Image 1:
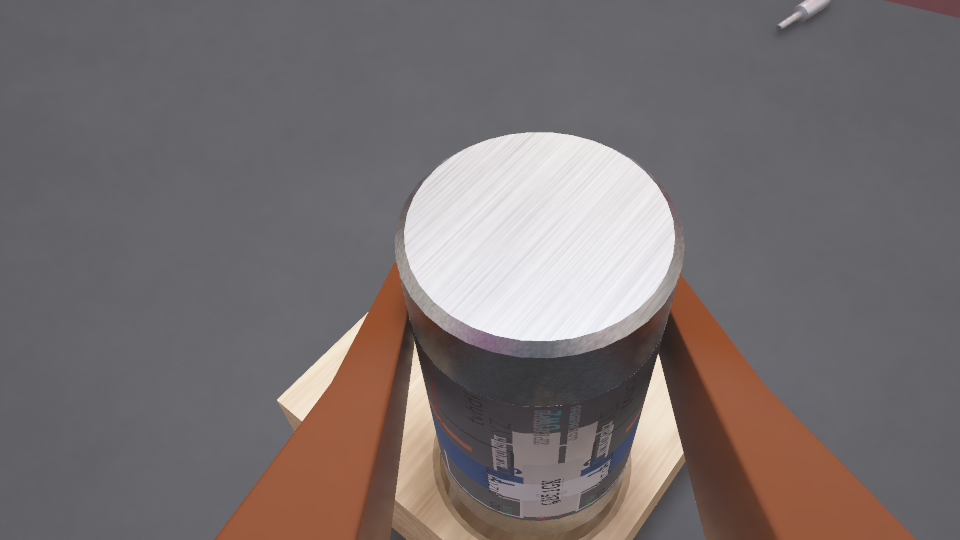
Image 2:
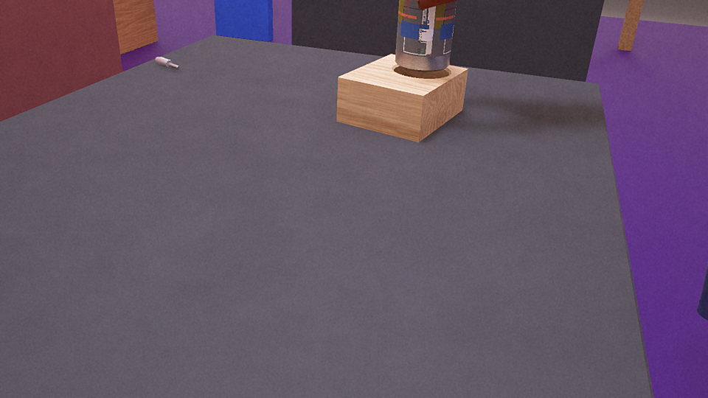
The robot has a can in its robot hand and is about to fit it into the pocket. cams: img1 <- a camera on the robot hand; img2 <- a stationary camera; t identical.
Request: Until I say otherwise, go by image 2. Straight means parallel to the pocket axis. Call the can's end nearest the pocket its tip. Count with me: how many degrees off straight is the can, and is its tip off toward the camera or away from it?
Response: 2 degrees, away from the camera.
